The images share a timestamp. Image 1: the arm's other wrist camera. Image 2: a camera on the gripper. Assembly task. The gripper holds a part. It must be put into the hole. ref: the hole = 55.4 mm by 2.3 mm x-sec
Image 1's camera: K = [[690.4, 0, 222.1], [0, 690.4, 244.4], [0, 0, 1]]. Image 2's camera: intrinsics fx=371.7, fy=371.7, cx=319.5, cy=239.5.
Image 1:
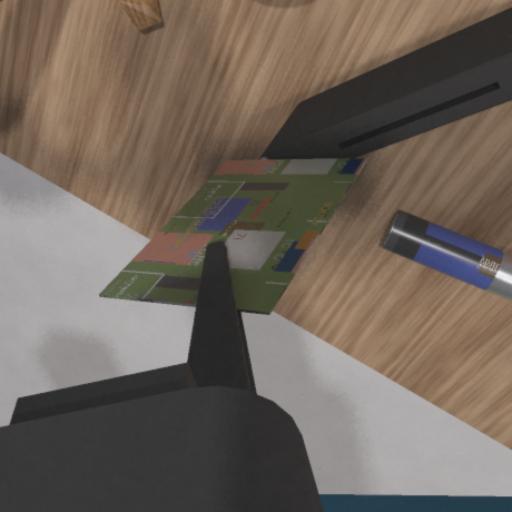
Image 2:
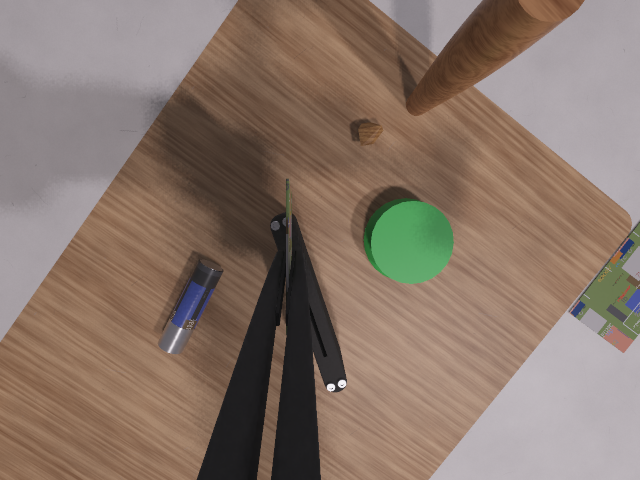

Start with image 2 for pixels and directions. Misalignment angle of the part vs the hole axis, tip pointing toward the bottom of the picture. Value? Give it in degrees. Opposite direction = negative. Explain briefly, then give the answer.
Tip at [291, 243]
50 mm back along its center line: [289, 250]
If it were straight, that would be at [285, 256]
The difference has a component of 6.3 px toward the top of the picture
At about 2.25 px/mm, that's 6.3 / 2.25 = 2.8 mm
Its rear end leans asin(2.8 / 50) = 3° that way, so its tip points toward the bottom of the picture
=> 3
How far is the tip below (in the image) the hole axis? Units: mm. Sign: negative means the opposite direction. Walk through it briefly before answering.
Tip at [291, 243], hole at [311, 314]
Gap along the axis ≈ 3.3 mm
Pushed straight in, it lands at [291, 243]
Its miss has a component of 71.4 px toward the top of the picture
Scale that way ≈ 1.67 px/mm
Offset = 71.4 / 1.67 = 42.8 mm
=> -42.8
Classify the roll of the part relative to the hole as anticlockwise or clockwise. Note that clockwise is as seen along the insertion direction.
clockwise
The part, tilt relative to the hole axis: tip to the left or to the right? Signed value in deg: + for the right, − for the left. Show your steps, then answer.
Tip at [291, 243]
50 mm back along its center line: [289, 250]
If it were straight, that would be at [285, 256]
The difference has a component of 3.8 px to the right
At about 2.28 px/mm, that's 3.8 / 2.28 = 1.7 mm
Its rear end leans asin(1.7 / 50) = 2° that way, so its tip points to the left
=> -2
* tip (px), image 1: [293, 160]
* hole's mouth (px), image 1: [413, 118]
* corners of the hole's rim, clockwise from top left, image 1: [338, 143], [497, 81], [500, 88], [341, 149]
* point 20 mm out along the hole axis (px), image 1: [401, 146]
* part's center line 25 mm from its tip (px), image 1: [266, 193]
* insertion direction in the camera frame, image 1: [0.38, -0.57, 0.73]
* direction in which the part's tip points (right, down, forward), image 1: [0.44, -0.54, 0.72]
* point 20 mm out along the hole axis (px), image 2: [311, 325]
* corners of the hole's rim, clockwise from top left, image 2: [294, 271], [298, 270], [327, 356], [323, 357]
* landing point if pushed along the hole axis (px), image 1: [296, 155]
